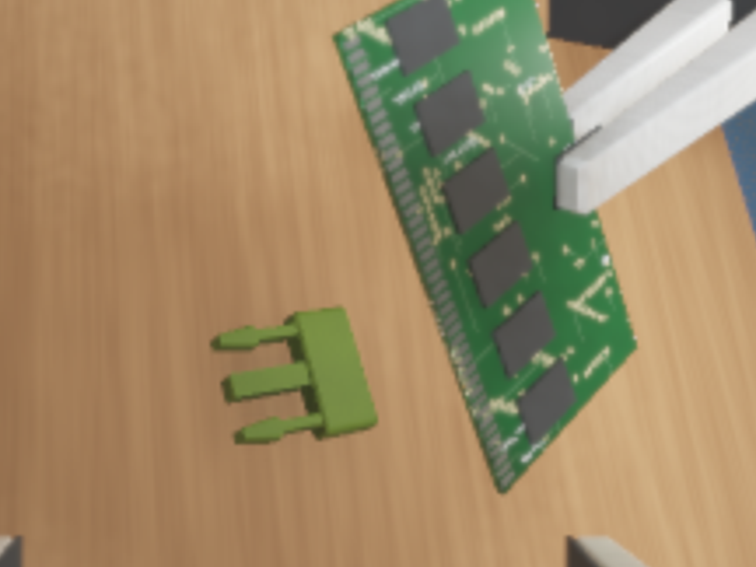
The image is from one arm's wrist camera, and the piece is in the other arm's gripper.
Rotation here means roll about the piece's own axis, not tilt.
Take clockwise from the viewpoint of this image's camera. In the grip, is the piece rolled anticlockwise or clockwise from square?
Anticlockwise

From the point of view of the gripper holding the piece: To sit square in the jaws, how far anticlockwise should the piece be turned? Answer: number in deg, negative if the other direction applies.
18

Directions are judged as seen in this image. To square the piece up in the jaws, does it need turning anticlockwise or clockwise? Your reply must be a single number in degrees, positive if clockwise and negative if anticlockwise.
18
